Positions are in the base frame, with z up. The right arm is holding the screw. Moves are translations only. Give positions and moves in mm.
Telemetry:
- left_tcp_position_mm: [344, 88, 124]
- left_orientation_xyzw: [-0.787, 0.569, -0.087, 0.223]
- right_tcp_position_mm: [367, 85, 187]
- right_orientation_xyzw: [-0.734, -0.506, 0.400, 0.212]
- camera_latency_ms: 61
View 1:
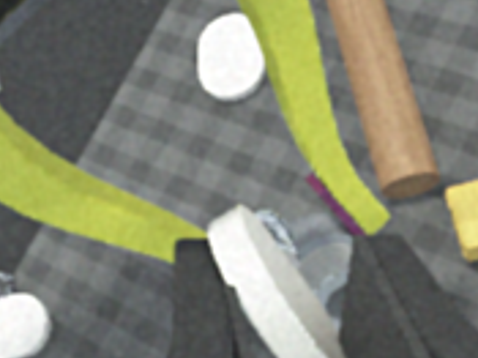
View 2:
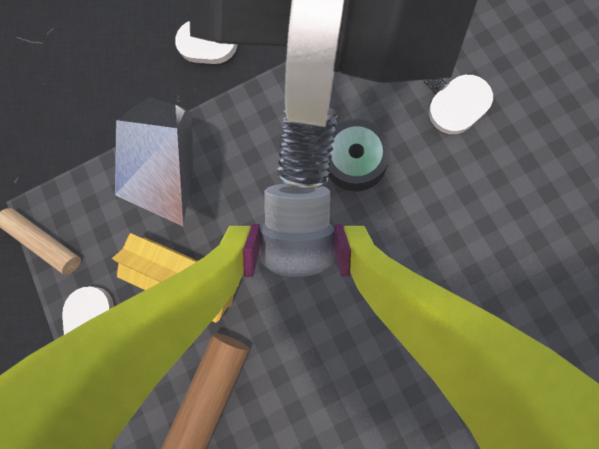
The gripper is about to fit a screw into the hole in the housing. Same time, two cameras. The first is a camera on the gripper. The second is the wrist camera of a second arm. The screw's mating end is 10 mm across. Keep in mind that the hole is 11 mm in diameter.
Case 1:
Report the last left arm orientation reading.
[-0.787, 0.569, -0.087, 0.223]
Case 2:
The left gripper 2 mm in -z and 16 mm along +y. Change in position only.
[0, 16, -2]
